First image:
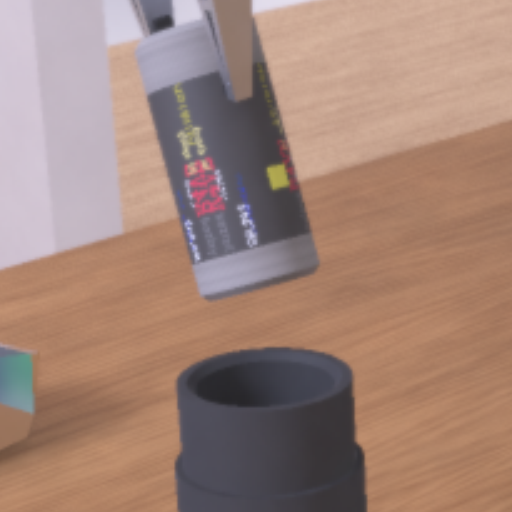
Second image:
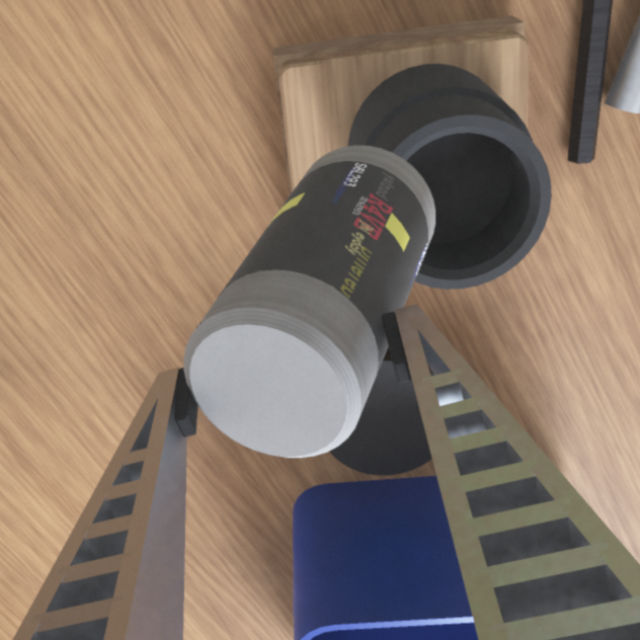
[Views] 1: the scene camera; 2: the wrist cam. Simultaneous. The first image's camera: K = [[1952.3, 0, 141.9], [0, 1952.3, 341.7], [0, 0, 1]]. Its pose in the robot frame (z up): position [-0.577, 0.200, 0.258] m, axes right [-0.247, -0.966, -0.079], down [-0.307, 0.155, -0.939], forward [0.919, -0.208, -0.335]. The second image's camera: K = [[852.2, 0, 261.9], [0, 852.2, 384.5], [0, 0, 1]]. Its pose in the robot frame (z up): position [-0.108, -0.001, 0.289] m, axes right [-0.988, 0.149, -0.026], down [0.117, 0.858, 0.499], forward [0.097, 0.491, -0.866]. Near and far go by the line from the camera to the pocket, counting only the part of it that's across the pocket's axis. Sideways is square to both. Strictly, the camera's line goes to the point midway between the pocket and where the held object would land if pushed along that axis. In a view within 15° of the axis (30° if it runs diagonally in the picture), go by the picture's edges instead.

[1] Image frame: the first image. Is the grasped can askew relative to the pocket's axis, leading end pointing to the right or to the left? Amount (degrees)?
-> 11° right

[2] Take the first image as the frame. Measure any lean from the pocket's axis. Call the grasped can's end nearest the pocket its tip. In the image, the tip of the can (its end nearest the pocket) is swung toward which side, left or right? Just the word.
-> right

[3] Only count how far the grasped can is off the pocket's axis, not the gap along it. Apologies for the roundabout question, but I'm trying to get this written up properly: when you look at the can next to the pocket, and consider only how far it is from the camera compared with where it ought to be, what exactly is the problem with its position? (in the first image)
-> It's too far from the camera

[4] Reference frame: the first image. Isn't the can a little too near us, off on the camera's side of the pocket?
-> No

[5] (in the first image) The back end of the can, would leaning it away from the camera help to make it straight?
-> No

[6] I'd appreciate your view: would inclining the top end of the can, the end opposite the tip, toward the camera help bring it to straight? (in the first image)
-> Yes
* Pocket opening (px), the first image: (264, 377)
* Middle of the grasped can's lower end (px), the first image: (262, 287)
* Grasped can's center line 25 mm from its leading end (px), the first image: (236, 193)
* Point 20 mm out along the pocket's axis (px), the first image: (259, 301)
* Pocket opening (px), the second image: (459, 206)
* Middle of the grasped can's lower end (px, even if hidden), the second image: (366, 209)
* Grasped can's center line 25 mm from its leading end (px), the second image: (337, 263)
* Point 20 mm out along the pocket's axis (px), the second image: (475, 235)
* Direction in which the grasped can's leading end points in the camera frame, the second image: [0.33, -0.60, 0.73]
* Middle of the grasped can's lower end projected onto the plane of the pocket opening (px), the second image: (361, 188)
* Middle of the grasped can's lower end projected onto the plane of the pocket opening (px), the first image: (265, 344)
